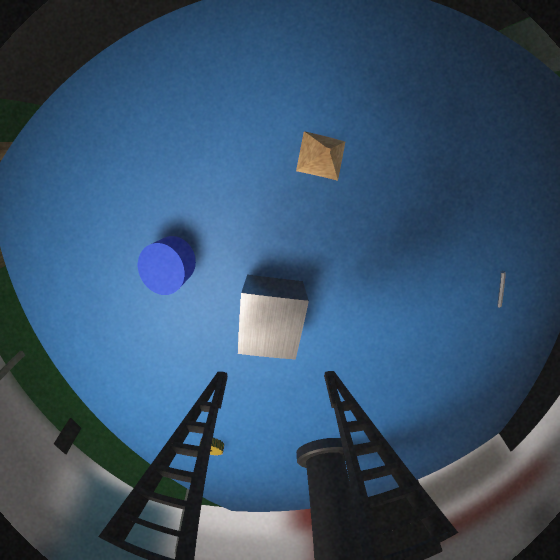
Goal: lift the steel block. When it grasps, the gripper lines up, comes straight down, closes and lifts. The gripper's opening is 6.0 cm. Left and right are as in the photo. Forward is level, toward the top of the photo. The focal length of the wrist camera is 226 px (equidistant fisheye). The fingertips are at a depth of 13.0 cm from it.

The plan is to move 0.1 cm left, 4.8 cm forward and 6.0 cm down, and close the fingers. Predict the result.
The fingers miss it, and close on air.

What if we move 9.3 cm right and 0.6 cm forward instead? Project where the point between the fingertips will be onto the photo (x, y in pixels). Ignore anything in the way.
[412, 357]

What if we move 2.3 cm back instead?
[276, 398]
